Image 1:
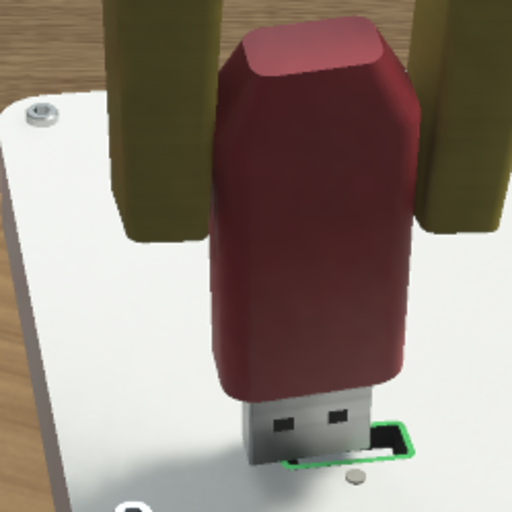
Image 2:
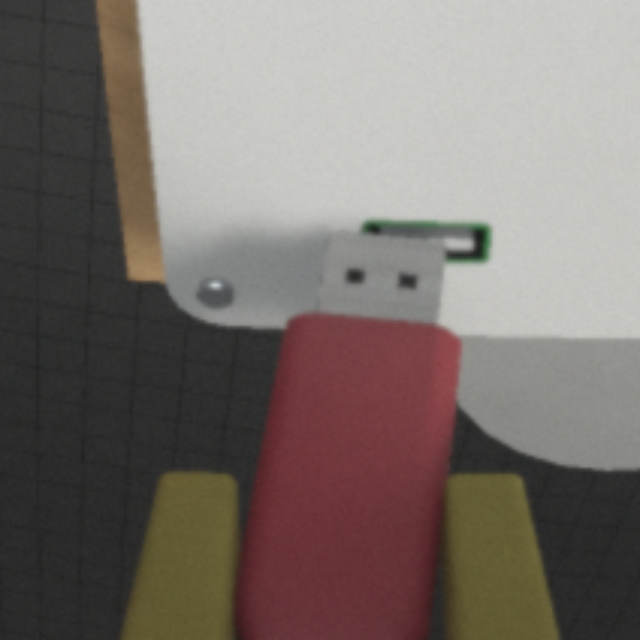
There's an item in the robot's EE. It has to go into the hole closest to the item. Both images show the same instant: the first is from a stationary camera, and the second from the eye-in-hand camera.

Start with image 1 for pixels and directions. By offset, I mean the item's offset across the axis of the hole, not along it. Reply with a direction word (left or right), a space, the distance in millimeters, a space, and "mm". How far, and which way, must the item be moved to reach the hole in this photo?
right 3.8 mm

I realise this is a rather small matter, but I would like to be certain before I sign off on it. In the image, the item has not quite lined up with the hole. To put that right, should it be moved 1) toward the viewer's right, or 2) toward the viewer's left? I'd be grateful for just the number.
1

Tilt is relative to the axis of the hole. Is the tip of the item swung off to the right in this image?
Yes.

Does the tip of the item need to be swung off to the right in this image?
No.

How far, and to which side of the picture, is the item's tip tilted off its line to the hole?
2° to the right

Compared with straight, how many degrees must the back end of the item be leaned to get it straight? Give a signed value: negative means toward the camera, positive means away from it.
+10°

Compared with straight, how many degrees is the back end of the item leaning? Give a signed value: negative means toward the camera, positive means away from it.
-10°

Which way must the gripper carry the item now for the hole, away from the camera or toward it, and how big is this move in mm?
Away from the camera, 1.1 mm.

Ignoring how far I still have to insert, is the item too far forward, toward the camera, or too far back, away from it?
It's too far forward.
